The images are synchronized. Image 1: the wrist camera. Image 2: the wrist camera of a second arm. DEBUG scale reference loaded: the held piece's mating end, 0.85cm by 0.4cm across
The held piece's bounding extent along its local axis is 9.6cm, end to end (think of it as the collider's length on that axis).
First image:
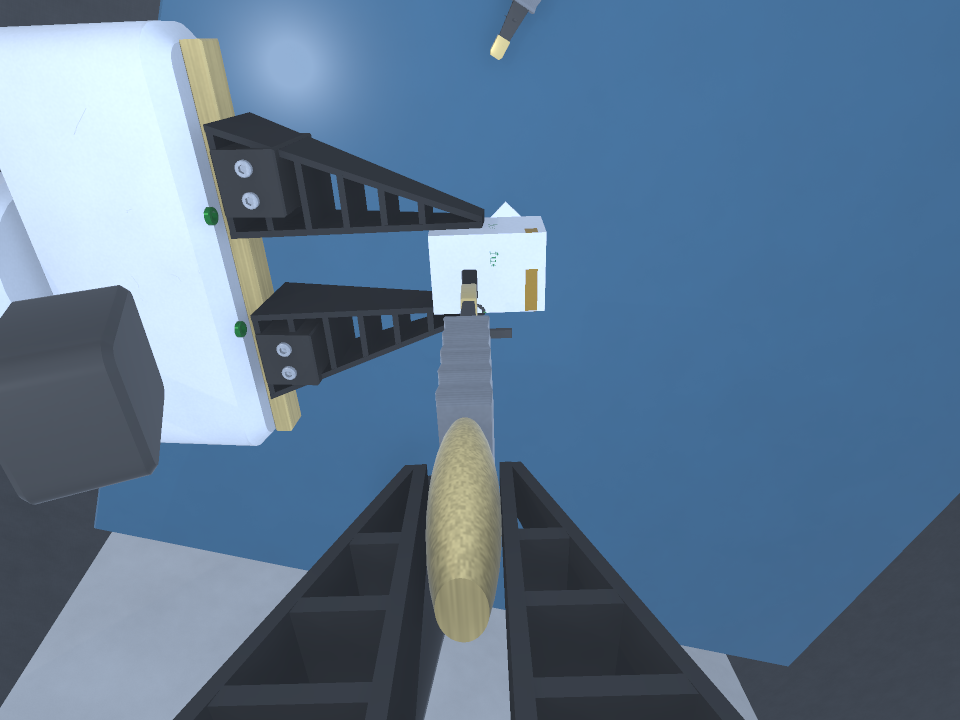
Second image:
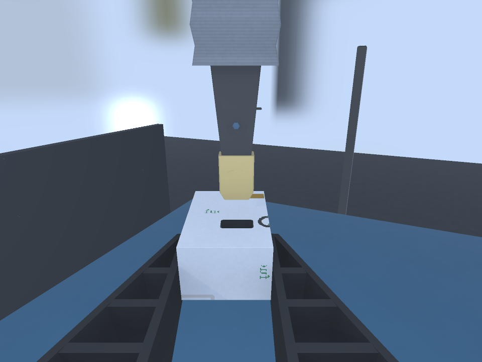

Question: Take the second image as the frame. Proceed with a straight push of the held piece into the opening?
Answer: Yes. It's lined up and straight, so slide it straight in.

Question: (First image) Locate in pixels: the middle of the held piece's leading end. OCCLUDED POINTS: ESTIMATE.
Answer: (469, 295)

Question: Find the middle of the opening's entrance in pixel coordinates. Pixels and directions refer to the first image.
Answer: (469, 284)

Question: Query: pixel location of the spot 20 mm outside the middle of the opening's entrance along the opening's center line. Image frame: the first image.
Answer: (469, 315)

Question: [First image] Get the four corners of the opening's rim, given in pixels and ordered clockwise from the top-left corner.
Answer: (461, 269), (476, 269), (478, 299), (462, 299)

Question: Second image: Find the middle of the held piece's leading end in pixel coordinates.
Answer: (236, 197)

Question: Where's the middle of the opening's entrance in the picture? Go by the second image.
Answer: (236, 223)

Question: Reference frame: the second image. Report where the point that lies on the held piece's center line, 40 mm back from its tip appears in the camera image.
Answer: (235, 19)

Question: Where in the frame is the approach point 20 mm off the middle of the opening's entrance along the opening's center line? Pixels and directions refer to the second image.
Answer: (236, 151)

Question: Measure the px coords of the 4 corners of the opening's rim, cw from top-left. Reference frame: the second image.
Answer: (220, 219), (253, 219), (253, 228), (219, 228)

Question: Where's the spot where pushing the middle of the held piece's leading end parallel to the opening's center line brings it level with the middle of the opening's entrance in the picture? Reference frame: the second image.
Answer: (236, 223)

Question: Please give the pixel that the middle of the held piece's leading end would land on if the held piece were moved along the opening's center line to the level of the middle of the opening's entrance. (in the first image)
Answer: (469, 284)
